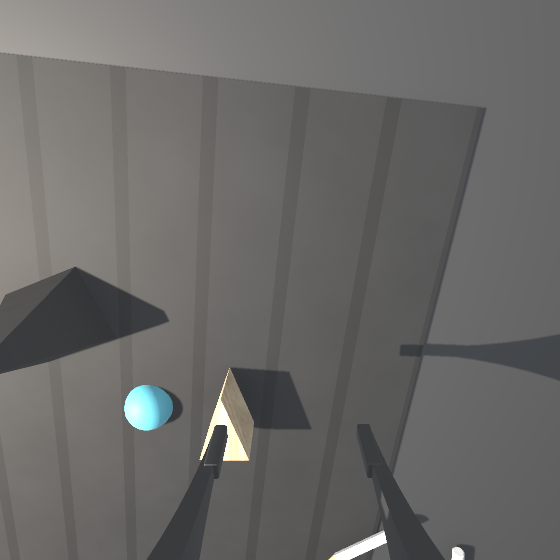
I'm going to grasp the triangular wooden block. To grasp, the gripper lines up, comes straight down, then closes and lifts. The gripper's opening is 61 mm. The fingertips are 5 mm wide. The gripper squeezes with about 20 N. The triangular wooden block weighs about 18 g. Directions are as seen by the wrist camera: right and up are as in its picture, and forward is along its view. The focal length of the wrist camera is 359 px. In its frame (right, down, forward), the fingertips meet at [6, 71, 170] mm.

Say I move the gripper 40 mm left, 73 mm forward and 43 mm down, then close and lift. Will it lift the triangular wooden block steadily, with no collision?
Yes.

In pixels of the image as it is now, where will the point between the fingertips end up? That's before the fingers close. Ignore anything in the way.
[228, 448]

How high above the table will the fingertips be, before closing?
33 mm
